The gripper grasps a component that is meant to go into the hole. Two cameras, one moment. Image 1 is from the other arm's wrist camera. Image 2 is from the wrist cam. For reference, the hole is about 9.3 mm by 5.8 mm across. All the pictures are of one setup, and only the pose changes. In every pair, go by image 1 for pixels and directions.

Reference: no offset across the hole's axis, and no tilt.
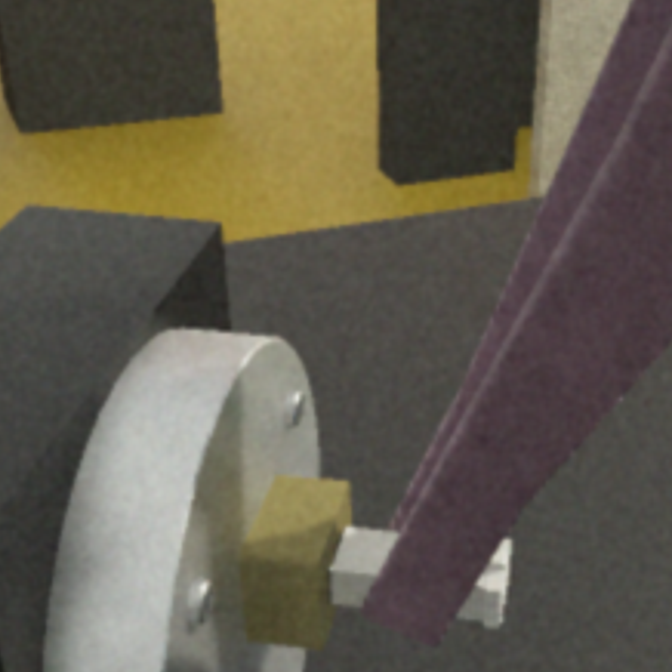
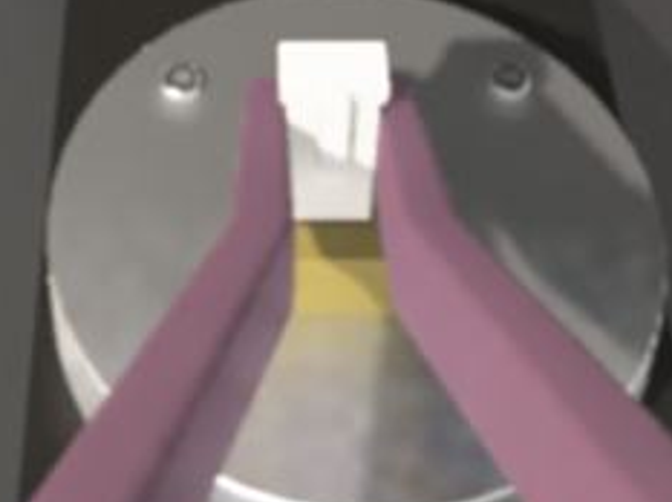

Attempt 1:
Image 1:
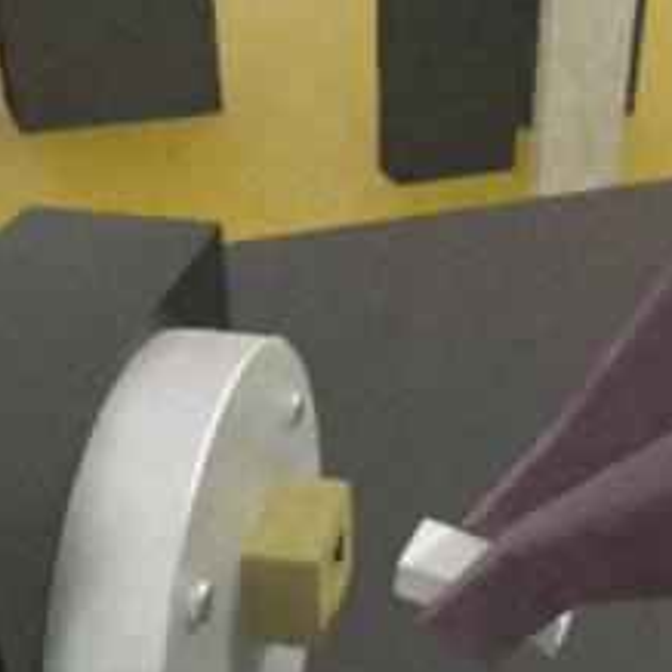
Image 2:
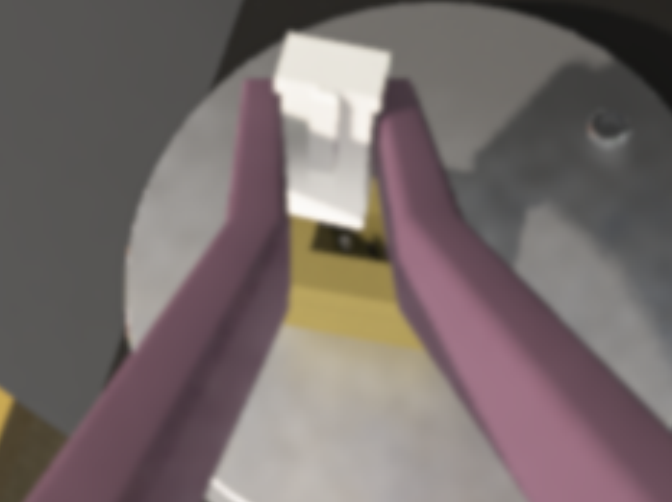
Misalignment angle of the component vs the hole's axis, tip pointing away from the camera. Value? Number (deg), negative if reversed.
4

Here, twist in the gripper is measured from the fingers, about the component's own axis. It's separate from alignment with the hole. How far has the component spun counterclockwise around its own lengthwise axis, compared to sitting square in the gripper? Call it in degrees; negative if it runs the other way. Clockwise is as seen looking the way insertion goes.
-15

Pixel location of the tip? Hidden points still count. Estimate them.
[409, 555]

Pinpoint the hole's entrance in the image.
[336, 564]

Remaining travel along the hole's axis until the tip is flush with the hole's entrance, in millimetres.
9.3 mm

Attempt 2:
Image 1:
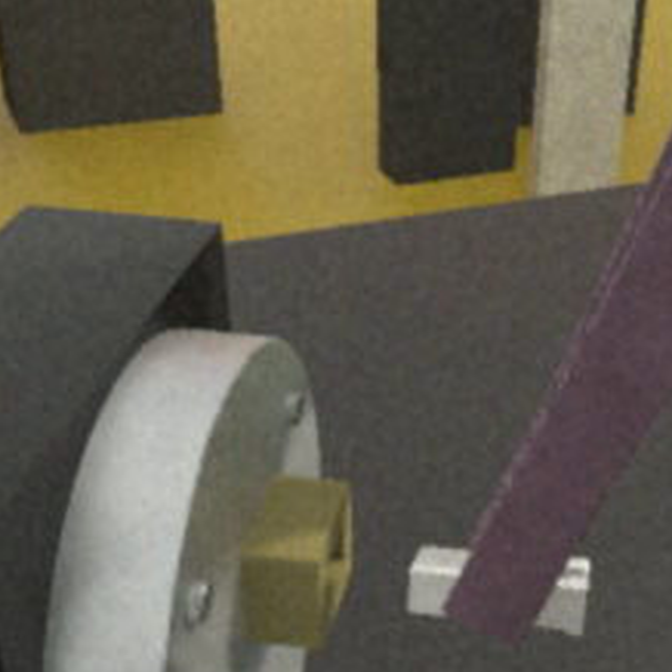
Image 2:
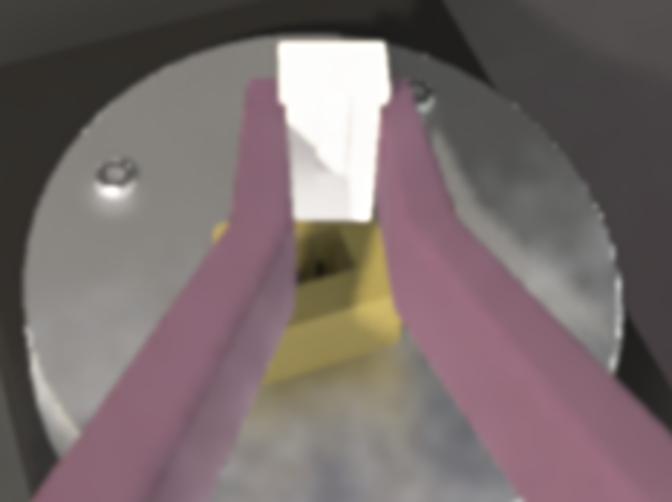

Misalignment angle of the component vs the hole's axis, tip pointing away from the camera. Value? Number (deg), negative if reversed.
0

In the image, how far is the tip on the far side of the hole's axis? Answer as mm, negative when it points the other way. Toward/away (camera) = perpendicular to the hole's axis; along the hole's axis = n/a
-1.3

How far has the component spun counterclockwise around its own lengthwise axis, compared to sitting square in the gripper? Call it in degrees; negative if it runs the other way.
0

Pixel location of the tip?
[414, 578]

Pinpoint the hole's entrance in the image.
[336, 564]

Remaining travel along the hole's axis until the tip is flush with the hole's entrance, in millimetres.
10.4 mm

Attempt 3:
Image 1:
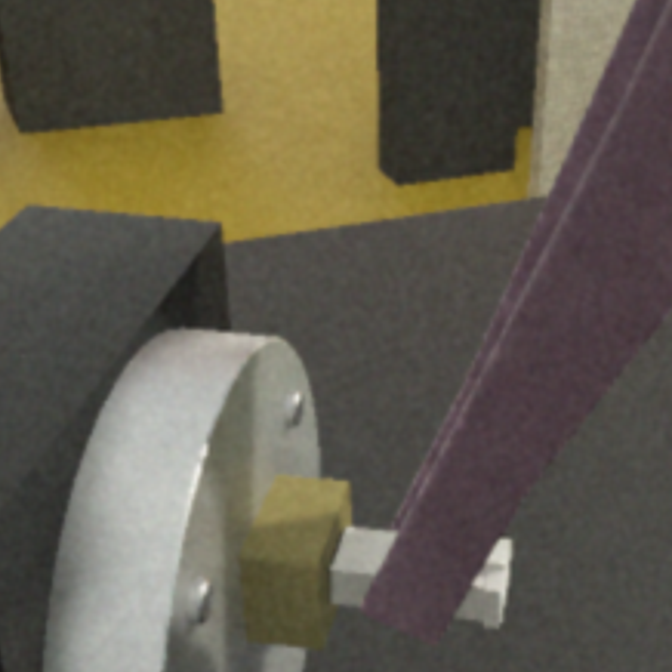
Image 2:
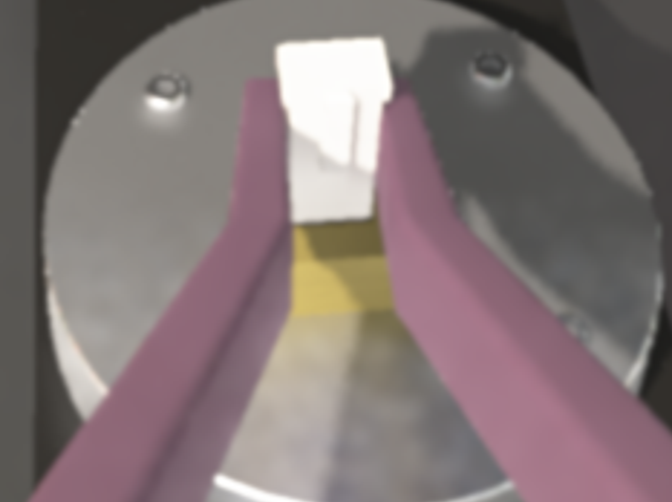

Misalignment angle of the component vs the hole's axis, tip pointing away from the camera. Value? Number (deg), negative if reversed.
0

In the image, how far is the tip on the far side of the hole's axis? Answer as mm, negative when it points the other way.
0.1

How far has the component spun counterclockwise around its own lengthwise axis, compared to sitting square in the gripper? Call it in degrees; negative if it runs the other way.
5

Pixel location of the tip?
[337, 564]

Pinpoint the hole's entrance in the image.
[336, 564]

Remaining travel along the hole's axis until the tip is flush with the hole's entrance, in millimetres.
0.2 mm
